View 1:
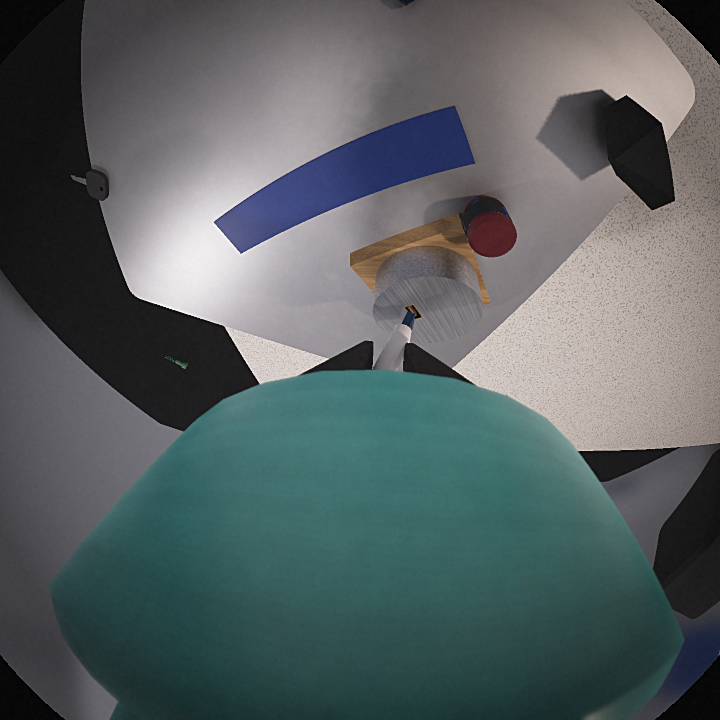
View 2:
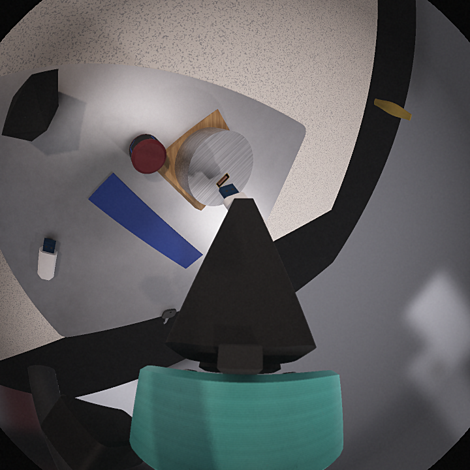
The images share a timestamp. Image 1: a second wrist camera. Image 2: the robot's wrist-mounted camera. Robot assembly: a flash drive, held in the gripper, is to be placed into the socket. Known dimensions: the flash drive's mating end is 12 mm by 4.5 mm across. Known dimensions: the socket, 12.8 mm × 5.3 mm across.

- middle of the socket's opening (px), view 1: (413, 312)
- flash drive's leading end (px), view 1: (410, 319)
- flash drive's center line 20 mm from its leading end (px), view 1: (397, 346)
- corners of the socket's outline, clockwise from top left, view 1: (404, 307), (413, 304), (422, 317), (413, 319)
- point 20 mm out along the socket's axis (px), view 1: (413, 342)
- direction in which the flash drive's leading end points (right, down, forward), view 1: [0.44, -0.76, 0.47]
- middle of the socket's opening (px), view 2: (223, 180)
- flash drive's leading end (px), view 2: (225, 187)
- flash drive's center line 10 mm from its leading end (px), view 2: (232, 195)
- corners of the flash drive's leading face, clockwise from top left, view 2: (219, 187), (232, 183), (231, 187), (218, 191)
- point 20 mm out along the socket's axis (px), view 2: (239, 189)
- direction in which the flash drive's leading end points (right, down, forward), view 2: [-0.52, -0.78, 0.33]
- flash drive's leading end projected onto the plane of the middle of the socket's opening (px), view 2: (219, 183)
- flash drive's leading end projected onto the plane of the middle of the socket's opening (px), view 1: (410, 308)
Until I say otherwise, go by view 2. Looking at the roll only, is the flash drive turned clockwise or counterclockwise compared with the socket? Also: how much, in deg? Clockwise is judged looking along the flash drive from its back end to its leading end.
28.9° clockwise
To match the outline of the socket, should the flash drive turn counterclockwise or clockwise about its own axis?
counterclockwise
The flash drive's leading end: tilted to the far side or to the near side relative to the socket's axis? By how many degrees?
9.9° to the near side
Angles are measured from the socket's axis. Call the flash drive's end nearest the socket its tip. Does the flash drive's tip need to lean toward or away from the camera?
It needs to lean away from the camera.
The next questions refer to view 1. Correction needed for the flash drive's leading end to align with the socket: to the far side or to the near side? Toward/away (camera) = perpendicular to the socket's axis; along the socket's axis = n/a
far side
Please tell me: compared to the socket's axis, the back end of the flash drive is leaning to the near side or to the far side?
near side
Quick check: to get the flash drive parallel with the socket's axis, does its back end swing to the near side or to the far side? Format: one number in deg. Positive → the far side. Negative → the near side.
+8.1
